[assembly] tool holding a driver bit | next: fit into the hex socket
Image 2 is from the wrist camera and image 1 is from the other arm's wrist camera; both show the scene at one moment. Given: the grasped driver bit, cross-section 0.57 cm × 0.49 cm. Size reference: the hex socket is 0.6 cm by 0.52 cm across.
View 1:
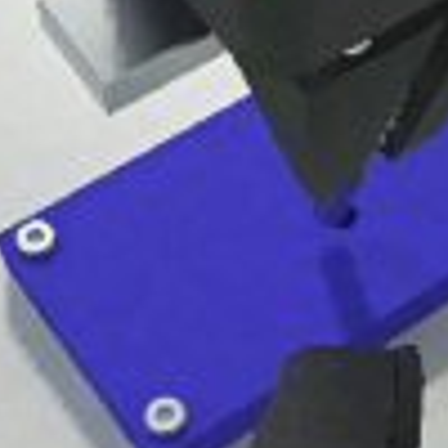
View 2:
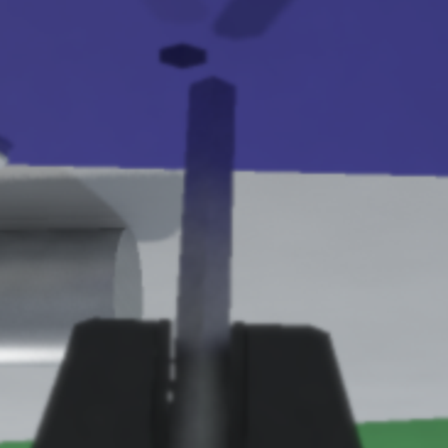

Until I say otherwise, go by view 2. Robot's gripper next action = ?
Tilt the driver bit's back end 18° to the far side, pivoting on its tip. Move the driver bit 3.3 mm left and 0.8 mm to the far side. Then guide it straight in.

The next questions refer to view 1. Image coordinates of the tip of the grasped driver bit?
(328, 213)

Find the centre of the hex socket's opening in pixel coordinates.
(342, 215)

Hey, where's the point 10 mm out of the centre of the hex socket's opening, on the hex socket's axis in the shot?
(341, 184)

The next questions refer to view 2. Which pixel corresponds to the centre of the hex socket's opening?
(182, 56)

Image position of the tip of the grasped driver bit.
(212, 92)

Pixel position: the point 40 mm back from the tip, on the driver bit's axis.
(198, 426)

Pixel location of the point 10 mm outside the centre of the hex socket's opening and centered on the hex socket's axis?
(179, 139)

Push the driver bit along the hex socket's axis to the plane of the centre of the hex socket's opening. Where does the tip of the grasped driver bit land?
(213, 53)

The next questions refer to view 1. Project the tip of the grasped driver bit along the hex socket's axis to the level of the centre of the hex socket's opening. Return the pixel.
(329, 228)

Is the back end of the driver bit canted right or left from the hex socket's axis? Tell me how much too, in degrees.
Right, 10°

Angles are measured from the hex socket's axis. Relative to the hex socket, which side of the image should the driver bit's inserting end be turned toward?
Right
